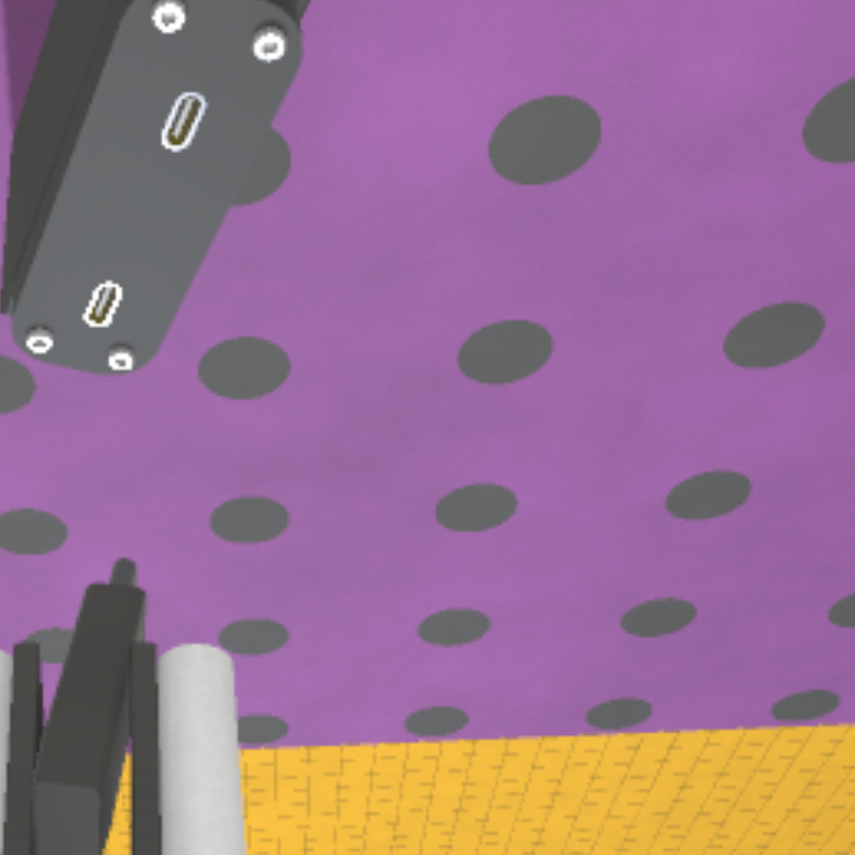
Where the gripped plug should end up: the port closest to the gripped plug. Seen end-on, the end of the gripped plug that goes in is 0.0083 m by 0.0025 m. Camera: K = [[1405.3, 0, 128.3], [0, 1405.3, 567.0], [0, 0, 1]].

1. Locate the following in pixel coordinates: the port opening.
(183, 121)
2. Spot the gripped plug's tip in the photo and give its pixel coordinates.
(124, 590)
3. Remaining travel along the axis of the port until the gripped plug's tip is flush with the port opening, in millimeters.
81.4 mm
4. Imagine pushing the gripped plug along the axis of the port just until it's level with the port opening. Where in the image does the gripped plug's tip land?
(125, 98)
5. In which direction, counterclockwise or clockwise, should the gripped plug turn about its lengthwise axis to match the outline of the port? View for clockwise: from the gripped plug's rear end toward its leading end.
Clockwise
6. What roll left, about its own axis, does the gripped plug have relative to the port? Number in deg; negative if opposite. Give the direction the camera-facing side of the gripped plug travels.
18
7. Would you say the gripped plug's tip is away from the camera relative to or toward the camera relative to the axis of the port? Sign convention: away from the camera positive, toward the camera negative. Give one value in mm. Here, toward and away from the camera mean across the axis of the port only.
-4.0
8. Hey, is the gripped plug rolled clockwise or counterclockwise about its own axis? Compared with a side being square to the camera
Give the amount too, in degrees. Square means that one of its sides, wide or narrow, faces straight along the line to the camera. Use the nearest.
Counterclockwise, 10°
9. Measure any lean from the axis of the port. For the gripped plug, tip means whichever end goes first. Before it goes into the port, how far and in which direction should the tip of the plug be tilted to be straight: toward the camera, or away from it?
24° toward the camera
